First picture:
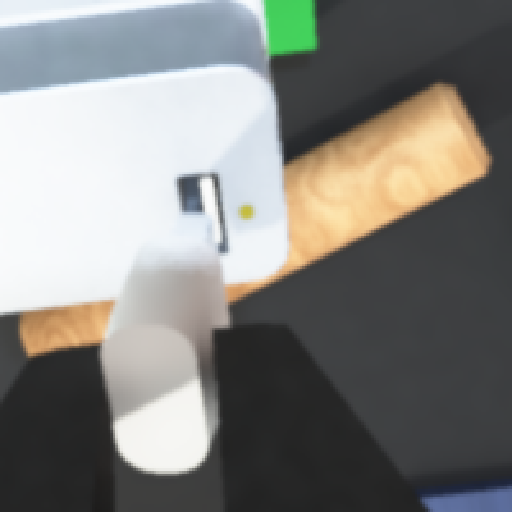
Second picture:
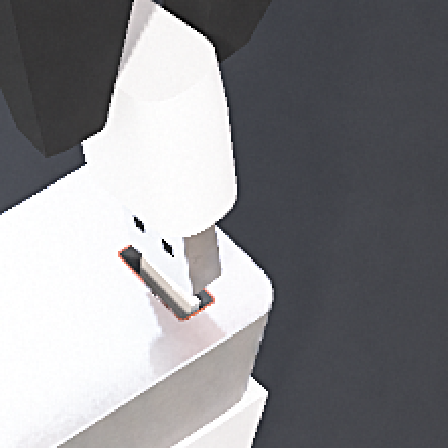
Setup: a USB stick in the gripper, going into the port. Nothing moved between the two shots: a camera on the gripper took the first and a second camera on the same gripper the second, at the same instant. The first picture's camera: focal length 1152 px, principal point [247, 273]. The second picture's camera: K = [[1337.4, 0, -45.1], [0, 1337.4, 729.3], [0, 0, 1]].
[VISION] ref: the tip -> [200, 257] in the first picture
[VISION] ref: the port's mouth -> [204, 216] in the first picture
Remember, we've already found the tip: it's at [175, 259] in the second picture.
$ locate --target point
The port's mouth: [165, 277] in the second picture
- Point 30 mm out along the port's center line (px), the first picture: [218, 386]
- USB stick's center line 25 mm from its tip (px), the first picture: [164, 373]
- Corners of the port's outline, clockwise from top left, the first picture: [177, 177], [218, 172], [229, 253], [190, 258]
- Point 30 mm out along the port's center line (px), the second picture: [200, 73]
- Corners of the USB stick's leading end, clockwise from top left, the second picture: [129, 244], [159, 222], [223, 274], [192, 298]
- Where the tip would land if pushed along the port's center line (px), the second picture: [170, 291]
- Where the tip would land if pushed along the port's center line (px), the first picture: [198, 230]
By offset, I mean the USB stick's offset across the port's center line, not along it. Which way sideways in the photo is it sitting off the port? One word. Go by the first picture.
left
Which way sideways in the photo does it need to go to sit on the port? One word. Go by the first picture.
right
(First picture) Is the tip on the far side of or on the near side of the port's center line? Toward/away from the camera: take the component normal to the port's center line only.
Far side
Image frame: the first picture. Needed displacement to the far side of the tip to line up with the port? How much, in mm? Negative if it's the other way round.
-2.1
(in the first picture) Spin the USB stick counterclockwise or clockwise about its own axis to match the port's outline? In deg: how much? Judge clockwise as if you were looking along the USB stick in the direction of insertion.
0 degrees
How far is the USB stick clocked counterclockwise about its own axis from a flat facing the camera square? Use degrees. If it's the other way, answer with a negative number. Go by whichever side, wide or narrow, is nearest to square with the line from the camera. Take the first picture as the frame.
22
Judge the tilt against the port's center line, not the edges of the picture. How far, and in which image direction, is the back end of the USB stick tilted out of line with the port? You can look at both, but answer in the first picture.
11° to the left
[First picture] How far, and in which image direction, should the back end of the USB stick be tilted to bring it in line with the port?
11° to the right
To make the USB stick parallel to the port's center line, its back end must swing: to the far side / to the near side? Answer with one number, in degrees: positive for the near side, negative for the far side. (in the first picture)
-10
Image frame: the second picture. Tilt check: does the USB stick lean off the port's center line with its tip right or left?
Right
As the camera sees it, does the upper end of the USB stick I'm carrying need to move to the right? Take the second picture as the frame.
Yes
